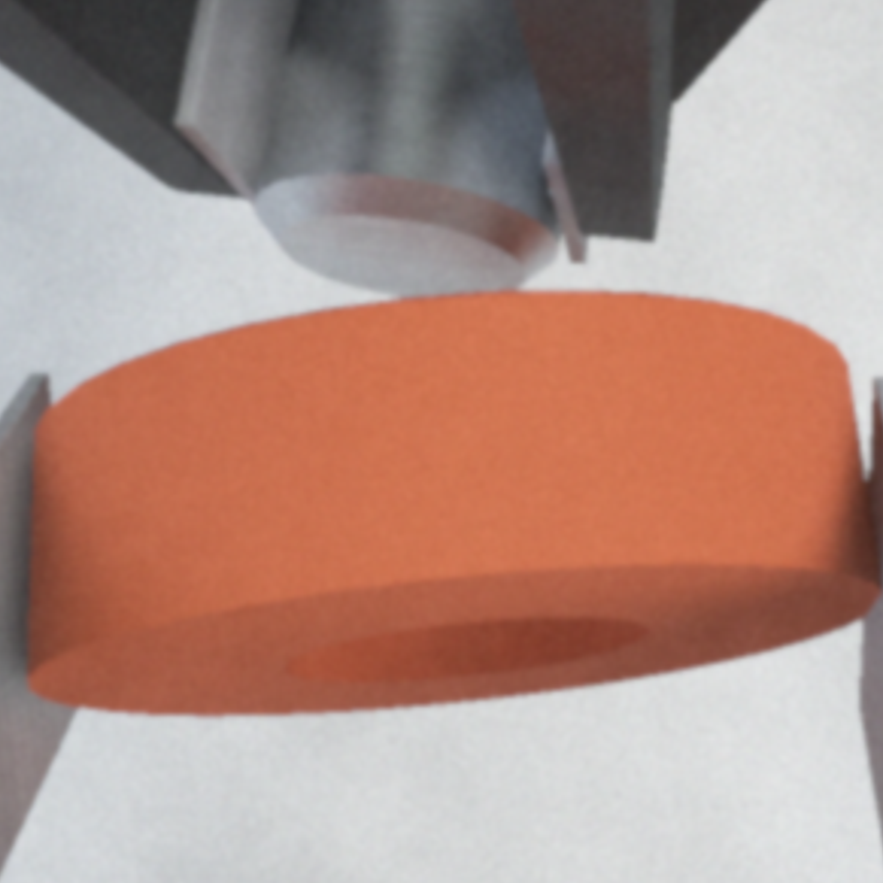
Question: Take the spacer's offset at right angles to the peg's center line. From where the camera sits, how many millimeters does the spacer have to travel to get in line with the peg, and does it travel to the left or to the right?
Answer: 4.9 mm, to the left

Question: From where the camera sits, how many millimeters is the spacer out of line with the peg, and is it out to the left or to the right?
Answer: 4.9 mm, to the right

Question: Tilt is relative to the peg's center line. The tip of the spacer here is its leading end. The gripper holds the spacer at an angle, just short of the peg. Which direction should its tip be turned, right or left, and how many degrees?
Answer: Right, 13 degrees

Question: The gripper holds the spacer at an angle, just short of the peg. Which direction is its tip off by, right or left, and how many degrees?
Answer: Left, 13 degrees
